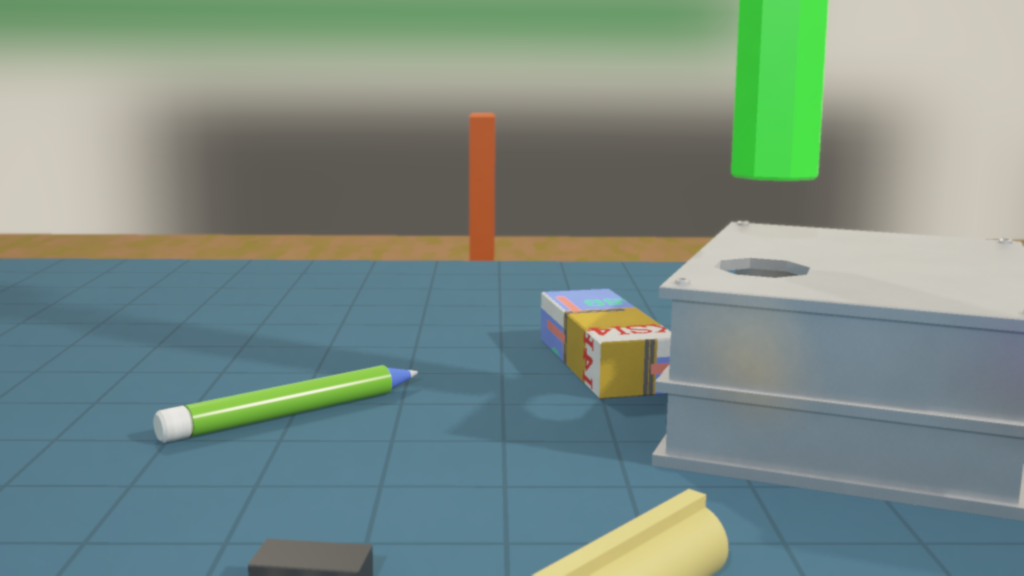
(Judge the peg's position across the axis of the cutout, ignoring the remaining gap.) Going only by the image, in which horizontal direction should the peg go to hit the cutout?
Leftward
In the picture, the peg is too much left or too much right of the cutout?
Too much right
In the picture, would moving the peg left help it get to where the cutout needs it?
Yes
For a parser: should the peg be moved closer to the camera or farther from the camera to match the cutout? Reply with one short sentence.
It should be moved closer to the camera.
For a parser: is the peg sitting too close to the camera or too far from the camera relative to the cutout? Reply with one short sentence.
It is too far from the camera.
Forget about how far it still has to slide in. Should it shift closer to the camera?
Yes
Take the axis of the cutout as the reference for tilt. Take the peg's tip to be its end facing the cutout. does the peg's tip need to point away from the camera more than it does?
yes
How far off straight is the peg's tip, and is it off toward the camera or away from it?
2°, toward the camera
